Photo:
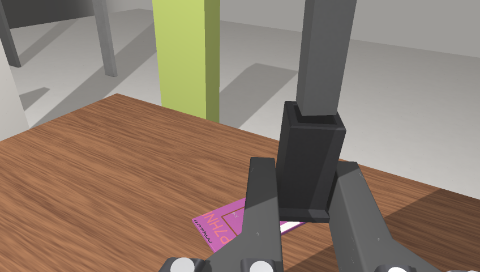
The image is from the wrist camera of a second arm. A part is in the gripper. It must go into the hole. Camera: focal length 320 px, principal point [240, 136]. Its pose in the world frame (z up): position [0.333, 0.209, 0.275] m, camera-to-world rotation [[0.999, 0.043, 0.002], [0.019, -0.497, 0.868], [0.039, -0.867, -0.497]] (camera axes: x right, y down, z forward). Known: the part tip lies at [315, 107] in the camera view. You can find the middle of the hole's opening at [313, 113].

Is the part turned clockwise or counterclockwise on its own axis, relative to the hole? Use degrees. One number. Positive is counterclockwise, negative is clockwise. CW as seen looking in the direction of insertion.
3

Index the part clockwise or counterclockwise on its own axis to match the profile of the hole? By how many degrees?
3° clockwise
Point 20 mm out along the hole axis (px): [329, 34]

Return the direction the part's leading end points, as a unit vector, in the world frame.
[0.05, 0.07, -1.00]
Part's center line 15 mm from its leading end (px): [323, 48]

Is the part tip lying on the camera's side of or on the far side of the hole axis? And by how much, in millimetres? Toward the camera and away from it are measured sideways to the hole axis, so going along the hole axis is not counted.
0.0 mm

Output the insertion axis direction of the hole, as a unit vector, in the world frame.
[-0.01, 0.07, -1.00]
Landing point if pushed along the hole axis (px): [313, 113]
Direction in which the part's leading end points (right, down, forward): [0.01, 0.83, 0.56]
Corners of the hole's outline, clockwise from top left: [293, 104], [327, 105], [335, 123], [298, 122]
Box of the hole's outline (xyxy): [293, 104, 335, 123]
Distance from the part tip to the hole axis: 0.0 mm
